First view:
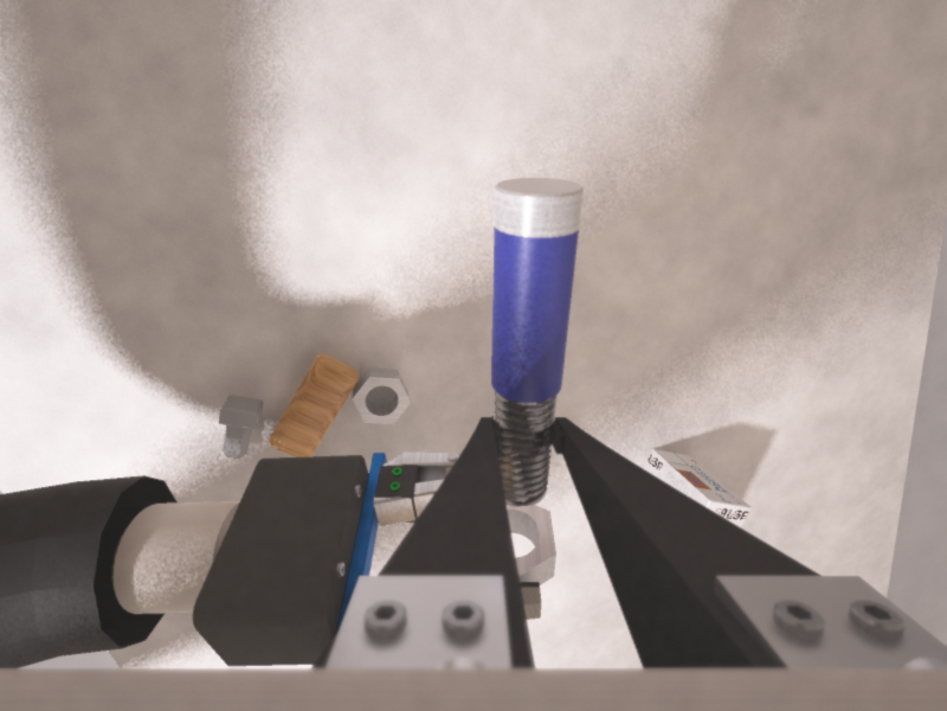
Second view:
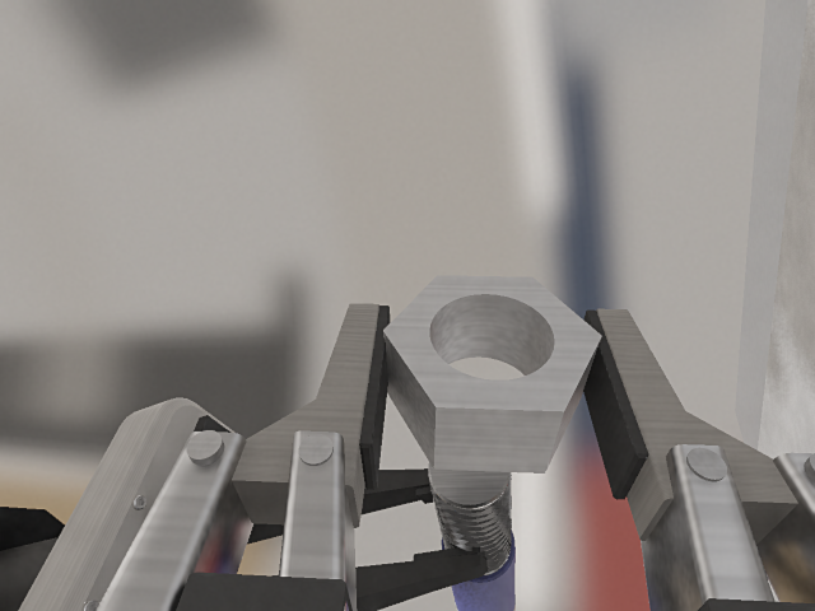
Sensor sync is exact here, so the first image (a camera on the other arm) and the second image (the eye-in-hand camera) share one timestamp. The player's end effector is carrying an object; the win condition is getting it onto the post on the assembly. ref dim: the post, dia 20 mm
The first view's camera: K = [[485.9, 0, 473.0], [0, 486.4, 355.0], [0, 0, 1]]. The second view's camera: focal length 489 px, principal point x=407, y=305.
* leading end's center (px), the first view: x=512, y=532
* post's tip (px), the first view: x=519, y=487
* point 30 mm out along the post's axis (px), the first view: x=515, y=544
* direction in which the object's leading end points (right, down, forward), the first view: [-0.05, -0.79, -0.61]
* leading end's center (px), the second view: x=482, y=396
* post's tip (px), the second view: x=468, y=467
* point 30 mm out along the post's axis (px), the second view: x=458, y=389
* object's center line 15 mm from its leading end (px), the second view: x=490, y=341
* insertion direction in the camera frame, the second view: [0.15, 0.72, 0.67]
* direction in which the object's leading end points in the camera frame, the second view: [0.02, 0.76, 0.65]
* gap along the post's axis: 0.0287 m
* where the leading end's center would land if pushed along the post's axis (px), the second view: x=488, y=470
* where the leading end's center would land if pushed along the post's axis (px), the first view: x=515, y=478
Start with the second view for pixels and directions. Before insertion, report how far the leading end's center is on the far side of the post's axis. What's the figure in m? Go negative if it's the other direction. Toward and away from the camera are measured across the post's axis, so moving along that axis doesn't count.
-0.0012
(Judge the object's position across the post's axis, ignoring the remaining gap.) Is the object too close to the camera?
Yes.
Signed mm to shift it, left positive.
4.5 mm
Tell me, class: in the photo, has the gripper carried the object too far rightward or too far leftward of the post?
It has carried it too far rightward.
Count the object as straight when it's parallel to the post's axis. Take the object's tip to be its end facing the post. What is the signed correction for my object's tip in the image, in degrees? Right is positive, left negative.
7.5°
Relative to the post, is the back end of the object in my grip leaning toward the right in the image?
Yes
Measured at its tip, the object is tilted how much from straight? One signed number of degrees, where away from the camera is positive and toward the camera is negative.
-2.5°
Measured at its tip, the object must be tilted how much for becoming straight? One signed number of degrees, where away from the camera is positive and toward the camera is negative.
+2.5°
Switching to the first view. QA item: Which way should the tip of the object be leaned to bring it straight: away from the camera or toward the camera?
The tip should be leaned 7.7° away from the camera.
